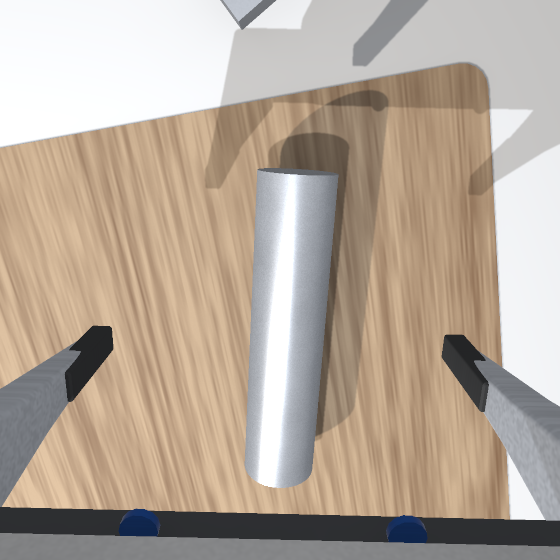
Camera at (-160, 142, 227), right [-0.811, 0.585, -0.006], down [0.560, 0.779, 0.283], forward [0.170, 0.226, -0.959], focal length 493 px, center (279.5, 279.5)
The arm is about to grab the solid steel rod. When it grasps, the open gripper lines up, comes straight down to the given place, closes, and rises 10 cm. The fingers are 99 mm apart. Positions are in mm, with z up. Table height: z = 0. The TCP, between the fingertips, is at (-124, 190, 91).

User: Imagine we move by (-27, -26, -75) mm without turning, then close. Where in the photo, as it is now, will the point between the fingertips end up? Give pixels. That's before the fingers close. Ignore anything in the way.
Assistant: (294, 191)

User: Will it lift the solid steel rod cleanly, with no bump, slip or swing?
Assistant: No.

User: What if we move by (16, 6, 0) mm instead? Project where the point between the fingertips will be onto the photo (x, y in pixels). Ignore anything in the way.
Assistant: (247, 385)

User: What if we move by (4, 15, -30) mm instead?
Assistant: (293, 346)

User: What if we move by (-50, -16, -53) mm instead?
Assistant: (361, 183)

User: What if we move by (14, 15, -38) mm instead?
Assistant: (273, 351)
